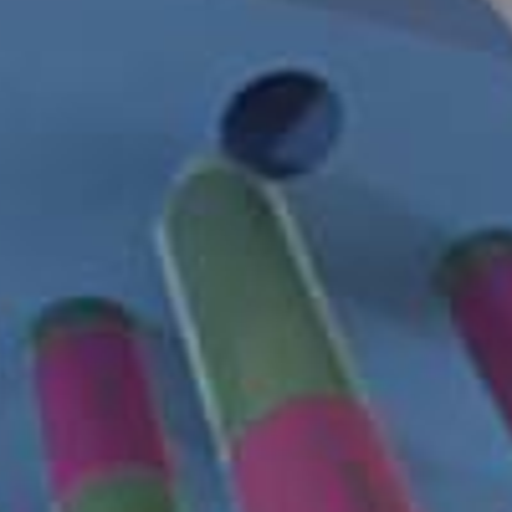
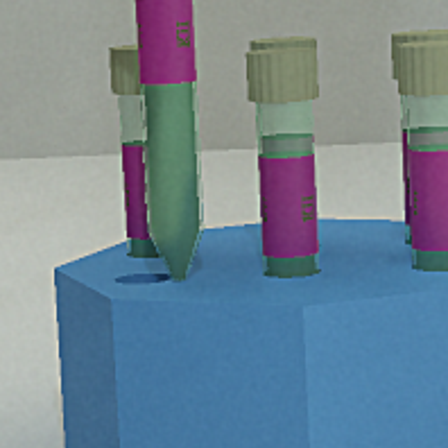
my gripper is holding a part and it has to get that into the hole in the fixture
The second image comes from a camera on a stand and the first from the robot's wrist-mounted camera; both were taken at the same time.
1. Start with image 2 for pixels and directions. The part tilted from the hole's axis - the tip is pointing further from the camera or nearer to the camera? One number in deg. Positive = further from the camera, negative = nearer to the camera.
0

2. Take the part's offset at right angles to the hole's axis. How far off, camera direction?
6.5 mm too close to the camera.

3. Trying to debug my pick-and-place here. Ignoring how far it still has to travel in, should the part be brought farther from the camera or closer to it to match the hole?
Farther

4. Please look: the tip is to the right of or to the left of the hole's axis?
Right

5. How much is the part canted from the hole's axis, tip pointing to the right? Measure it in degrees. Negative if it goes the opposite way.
0

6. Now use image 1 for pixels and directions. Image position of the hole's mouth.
(282, 126)

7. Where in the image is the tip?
(198, 162)

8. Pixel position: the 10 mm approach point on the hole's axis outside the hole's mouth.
(299, 164)

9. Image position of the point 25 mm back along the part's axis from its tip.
(236, 269)

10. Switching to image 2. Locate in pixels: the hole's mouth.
(143, 278)

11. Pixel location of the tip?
(178, 280)

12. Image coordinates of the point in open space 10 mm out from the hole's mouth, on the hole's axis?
(141, 244)

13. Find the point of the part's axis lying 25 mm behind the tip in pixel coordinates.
(174, 194)

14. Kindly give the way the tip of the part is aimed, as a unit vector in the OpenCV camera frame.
[0.05, 0.99, 0.14]

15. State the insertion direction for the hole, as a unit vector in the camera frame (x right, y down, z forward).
[0.05, 0.99, 0.14]

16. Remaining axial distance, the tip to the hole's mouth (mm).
0.2 mm

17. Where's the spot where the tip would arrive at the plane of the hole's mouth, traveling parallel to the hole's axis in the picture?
(179, 280)

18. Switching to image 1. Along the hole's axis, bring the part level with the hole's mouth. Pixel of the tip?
(198, 161)
